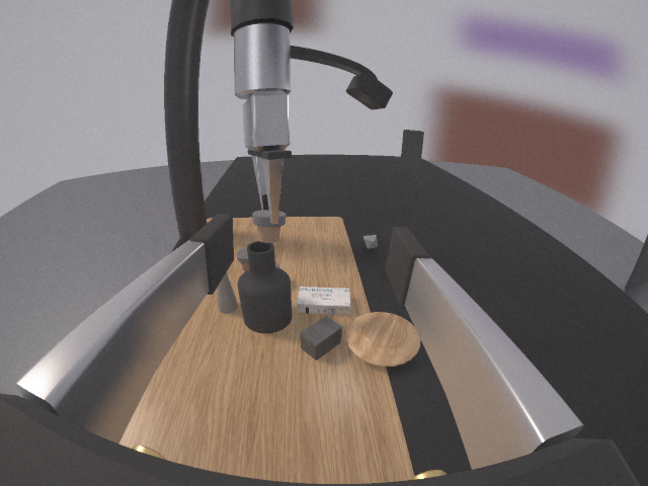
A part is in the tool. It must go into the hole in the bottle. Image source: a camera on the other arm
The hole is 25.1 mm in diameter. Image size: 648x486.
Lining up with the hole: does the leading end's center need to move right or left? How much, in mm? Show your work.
Leading end at [268, 239], hole at [260, 247]
Gap along the axis ≈ 12.4 mm
Pushed straight in, it lands at [269, 249]
Its miss has a component of 8.3 px right
Scale that way ≈ 0.91 px/mm
Offset = 8.3 / 0.91 = 9.1 mm
Answer: left, 9.1 mm

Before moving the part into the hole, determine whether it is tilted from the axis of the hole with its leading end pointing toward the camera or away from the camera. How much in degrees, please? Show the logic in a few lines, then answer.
If it were straight, the part would be seen about 63° from end-on
It's seen about 73° from end-on
Its rear end leans 73 - 63 = 10° away from the camera, so its leading end points toward the camera
Answer: toward, 10°
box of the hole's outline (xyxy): [249, 241, 271, 252]
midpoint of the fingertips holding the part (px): [270, 218]
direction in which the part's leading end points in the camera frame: [-0.09, 0.95, 0.30]
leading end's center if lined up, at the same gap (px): [259, 236]
